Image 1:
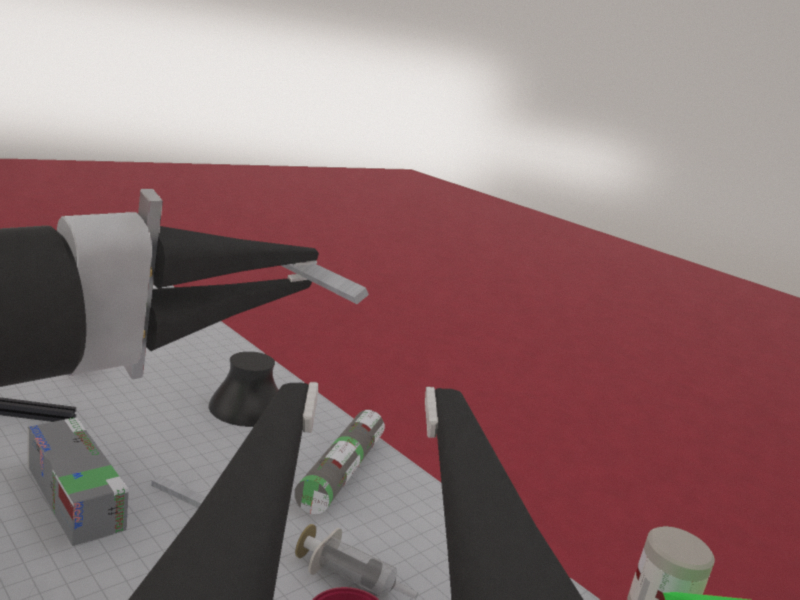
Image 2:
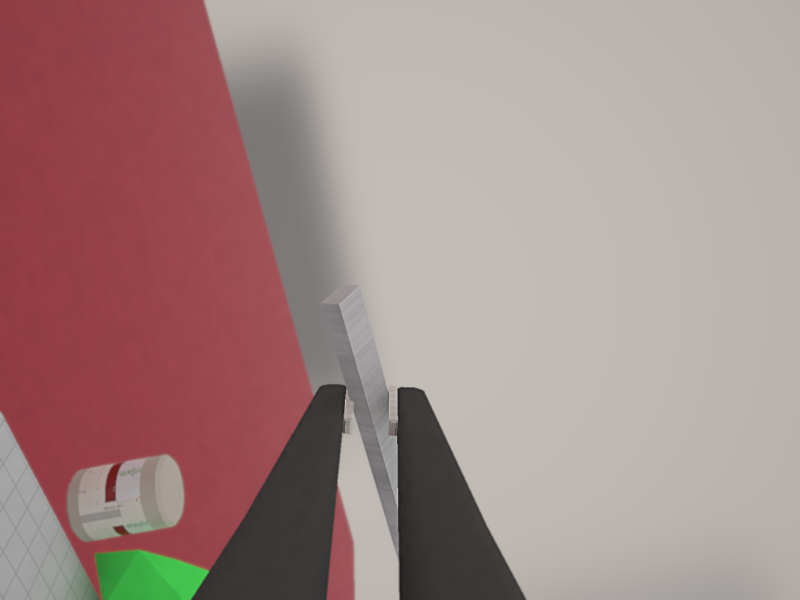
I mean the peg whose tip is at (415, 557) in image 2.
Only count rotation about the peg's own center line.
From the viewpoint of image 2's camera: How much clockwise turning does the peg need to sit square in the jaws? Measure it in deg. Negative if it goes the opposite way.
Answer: -29.6

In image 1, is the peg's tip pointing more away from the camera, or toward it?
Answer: toward

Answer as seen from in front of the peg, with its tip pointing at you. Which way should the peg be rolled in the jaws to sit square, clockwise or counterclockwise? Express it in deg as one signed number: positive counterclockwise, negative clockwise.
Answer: -29.6
